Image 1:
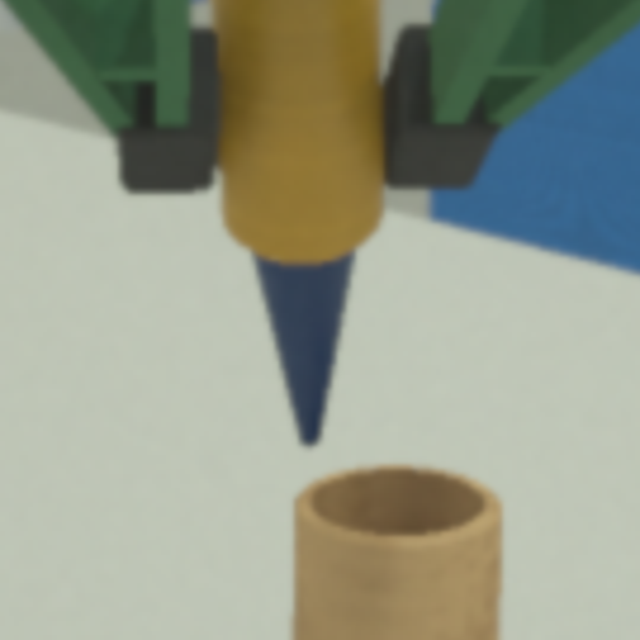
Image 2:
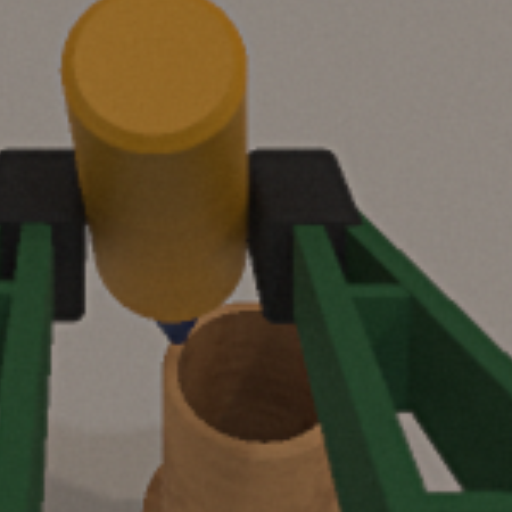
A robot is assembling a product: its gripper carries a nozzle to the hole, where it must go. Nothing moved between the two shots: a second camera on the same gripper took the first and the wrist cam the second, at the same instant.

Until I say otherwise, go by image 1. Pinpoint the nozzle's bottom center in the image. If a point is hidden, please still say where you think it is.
(310, 439)
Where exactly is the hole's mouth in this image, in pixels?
(397, 501)
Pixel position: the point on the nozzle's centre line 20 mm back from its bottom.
(304, 250)
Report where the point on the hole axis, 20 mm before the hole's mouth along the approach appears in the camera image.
(400, 277)
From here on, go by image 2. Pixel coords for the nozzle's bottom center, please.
(177, 335)
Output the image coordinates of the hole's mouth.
(256, 374)
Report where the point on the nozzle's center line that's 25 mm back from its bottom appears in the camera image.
(169, 241)
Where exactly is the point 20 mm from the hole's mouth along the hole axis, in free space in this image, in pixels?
(263, 233)
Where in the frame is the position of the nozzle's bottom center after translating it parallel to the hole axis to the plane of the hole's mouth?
(177, 375)
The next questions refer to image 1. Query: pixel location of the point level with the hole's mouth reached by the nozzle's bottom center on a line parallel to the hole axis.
(309, 504)
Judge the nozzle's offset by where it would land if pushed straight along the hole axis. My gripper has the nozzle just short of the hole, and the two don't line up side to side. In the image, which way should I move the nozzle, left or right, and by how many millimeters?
Right, 7.6 mm
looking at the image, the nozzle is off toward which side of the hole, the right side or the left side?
the left side
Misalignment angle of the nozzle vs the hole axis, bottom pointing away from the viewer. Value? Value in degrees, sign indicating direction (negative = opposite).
+21
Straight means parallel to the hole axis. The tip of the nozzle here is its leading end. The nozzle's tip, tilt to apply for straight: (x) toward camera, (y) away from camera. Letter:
x
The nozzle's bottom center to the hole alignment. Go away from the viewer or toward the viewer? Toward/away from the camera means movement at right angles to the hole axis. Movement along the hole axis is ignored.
away
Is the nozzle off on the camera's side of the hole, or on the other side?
the camera's side
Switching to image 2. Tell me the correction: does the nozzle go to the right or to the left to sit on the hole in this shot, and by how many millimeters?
To the right, 7.6 millimeters
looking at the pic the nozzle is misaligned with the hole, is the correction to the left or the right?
to the right
